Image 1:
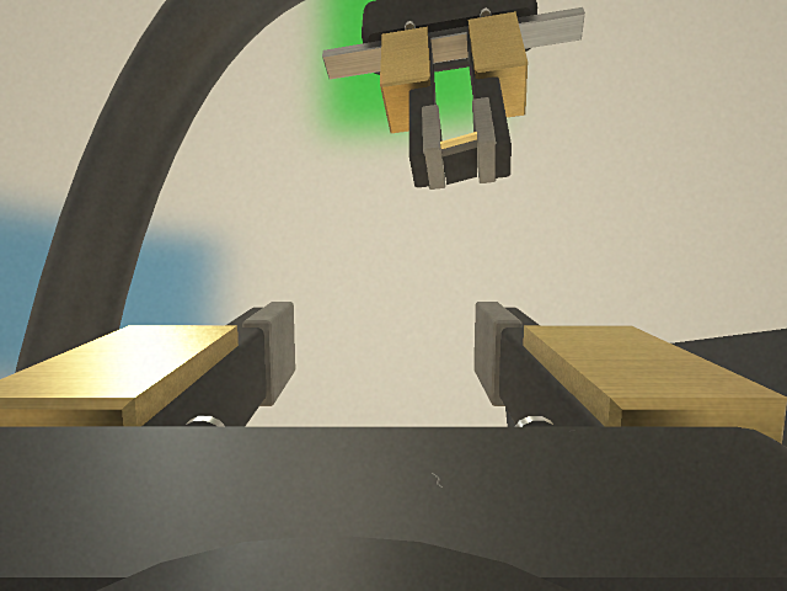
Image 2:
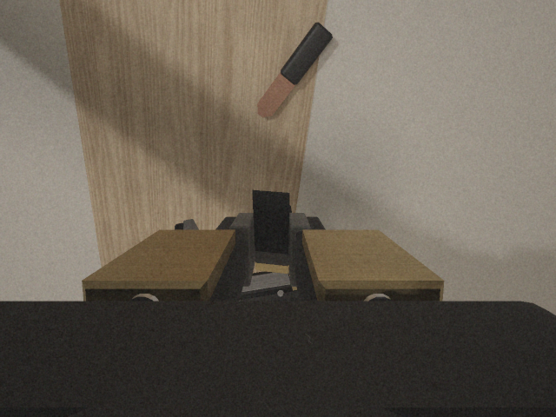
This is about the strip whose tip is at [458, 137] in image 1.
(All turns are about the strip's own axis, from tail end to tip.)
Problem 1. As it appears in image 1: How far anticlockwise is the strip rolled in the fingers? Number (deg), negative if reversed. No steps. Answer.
9
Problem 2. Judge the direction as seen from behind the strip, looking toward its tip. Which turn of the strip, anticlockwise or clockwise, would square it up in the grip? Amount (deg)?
9° anticlockwise
